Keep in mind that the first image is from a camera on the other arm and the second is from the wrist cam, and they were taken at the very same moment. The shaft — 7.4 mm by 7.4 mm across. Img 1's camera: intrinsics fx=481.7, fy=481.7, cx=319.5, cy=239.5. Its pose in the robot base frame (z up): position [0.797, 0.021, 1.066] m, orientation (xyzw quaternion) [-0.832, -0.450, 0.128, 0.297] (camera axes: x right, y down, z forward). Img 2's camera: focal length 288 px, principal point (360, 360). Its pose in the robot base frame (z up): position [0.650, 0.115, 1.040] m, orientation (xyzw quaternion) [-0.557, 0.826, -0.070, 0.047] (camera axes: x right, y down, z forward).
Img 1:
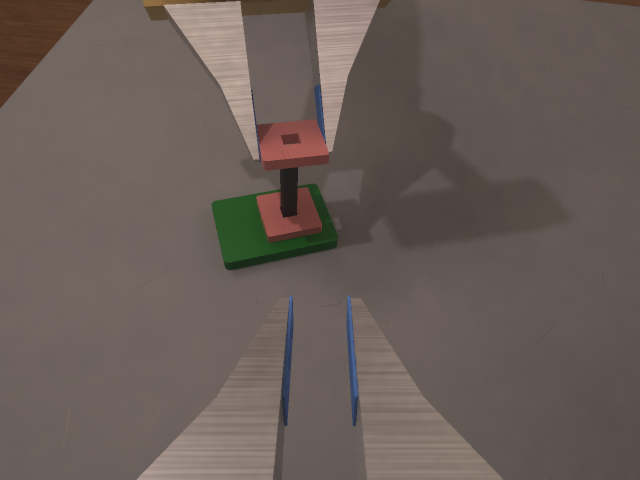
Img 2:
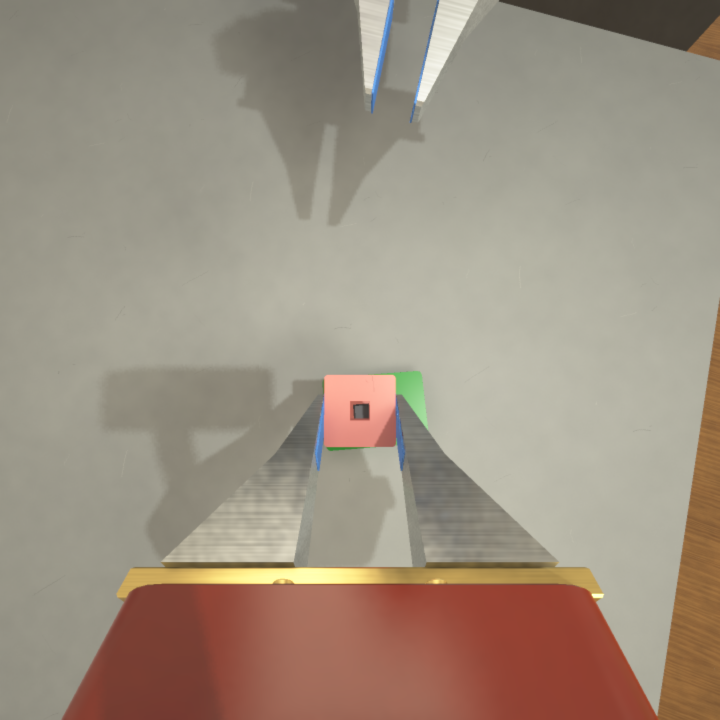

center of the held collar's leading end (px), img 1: (291, 148)
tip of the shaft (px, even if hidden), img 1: (289, 150)
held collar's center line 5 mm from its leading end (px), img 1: (290, 139)
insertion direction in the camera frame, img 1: [-0.05, 0.61, 0.79]
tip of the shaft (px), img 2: (361, 412)
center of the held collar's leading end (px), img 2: (360, 409)
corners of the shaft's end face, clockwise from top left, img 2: (354, 406), (367, 405), (368, 418), (355, 419)
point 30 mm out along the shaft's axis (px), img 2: (362, 413)
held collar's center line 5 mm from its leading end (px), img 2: (359, 410)
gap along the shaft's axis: 2.0 mm
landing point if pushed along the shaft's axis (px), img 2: (360, 409)
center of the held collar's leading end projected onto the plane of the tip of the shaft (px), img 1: (291, 152)

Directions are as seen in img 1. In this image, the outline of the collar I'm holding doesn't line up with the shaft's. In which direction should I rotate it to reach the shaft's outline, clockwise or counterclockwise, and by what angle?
Counterclockwise, 4°.

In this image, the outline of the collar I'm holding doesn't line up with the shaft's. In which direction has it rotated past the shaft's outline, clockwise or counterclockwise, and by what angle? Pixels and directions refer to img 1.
Clockwise, 4°.

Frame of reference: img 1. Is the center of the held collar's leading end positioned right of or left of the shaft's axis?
right

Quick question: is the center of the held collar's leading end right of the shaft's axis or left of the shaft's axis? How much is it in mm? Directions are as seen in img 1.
right, 1.0 mm

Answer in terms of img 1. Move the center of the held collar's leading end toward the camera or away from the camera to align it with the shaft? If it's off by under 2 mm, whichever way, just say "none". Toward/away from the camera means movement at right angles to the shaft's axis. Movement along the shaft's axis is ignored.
none

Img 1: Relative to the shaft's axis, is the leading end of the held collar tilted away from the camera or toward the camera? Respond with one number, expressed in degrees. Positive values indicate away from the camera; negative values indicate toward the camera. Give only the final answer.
-7

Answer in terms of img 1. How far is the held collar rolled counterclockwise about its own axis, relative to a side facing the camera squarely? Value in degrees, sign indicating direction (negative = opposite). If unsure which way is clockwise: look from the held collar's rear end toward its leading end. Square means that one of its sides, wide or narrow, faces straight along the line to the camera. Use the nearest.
10

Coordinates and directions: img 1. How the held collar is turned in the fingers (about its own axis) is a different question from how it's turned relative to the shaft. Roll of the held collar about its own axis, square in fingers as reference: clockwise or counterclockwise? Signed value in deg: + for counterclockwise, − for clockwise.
0

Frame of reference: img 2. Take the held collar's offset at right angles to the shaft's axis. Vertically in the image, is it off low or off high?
High

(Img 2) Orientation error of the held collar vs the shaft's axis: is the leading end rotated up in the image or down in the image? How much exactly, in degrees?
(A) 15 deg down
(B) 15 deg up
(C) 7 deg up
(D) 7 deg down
C

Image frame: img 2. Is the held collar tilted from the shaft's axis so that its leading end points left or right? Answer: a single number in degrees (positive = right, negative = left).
0

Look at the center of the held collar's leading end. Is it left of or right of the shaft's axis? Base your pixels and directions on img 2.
left

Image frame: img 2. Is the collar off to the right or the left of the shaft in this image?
The left
